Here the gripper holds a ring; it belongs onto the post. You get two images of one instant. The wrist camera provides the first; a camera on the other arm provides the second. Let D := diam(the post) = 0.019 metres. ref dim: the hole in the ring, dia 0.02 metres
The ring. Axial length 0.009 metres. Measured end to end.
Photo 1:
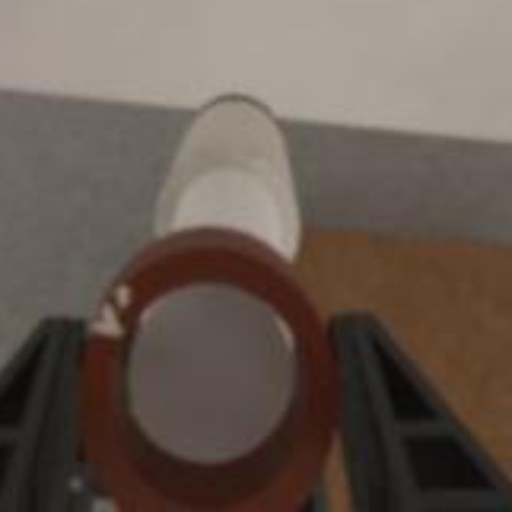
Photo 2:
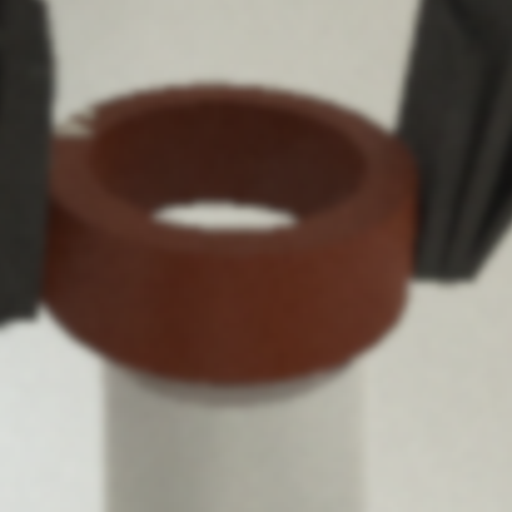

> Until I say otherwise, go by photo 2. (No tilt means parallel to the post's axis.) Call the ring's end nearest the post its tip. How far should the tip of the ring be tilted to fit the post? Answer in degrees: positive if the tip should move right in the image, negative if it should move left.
+3°
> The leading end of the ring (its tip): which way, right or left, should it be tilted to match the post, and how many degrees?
Right, 3°
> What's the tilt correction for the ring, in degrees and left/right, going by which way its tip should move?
3° right
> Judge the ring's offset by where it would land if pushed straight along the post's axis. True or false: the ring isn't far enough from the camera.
False
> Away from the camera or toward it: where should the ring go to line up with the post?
Toward it
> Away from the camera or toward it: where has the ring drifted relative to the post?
Away from it
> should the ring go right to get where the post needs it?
yes
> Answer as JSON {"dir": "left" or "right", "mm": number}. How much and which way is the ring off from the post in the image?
{"dir": "left", "mm": 0.8}
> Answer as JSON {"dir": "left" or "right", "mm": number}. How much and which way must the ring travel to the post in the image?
{"dir": "right", "mm": 0.8}
